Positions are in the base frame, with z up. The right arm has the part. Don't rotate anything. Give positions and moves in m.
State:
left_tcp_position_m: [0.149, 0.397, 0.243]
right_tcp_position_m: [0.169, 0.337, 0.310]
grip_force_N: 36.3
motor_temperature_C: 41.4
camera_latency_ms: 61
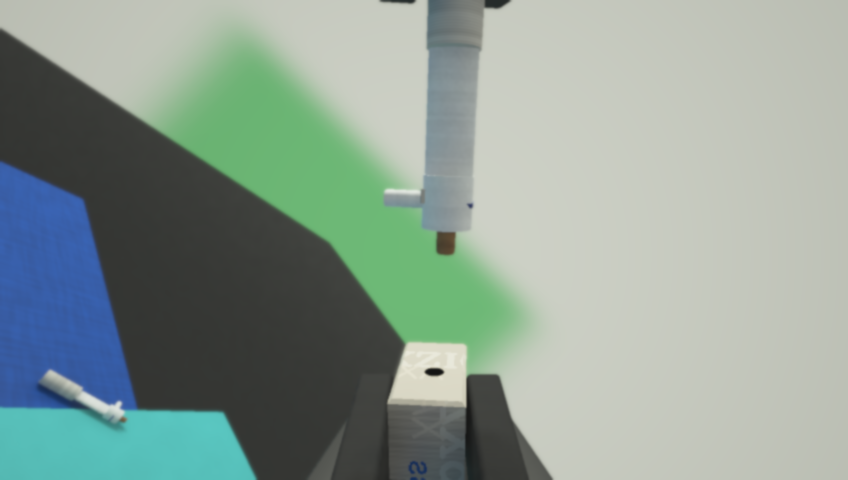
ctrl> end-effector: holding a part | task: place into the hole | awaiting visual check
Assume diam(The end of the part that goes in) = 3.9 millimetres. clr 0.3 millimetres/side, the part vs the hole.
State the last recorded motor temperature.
41.4 C
